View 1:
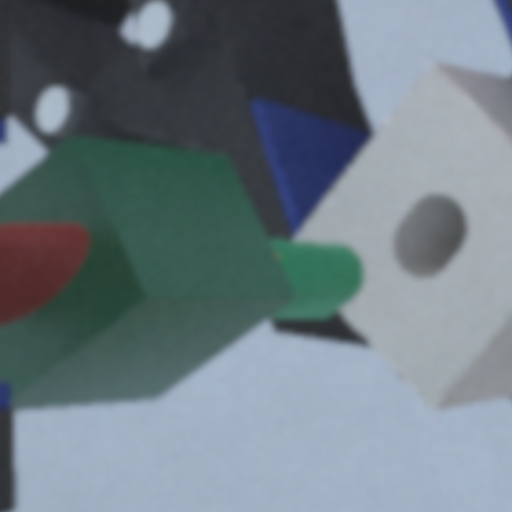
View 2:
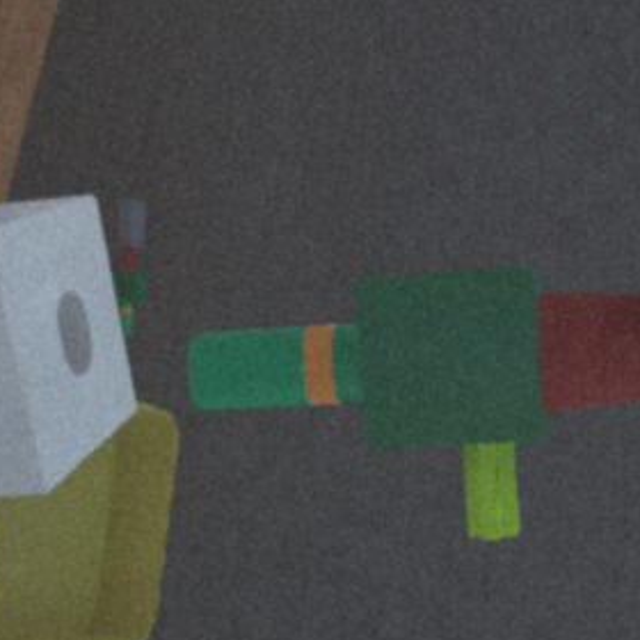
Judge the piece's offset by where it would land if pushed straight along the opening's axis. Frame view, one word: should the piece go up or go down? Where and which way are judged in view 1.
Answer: up
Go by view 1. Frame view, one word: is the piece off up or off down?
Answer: down
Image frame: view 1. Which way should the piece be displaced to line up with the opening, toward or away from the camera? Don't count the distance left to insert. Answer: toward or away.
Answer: toward
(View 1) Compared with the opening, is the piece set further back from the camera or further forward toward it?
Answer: Further back
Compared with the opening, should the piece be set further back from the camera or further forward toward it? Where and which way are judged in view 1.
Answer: Further forward
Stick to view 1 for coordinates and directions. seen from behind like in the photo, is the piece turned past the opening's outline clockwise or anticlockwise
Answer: clockwise
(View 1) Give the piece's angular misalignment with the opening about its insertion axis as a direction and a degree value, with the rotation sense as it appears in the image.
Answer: clockwise 16 deg
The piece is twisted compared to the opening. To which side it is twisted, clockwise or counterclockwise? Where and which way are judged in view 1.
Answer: Clockwise
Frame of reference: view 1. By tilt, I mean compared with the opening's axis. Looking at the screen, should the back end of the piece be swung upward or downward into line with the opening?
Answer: downward
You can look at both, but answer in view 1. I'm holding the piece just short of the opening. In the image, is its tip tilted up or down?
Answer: Down
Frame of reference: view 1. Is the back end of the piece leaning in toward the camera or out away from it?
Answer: away
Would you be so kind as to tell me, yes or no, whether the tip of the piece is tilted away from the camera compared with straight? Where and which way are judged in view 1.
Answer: No
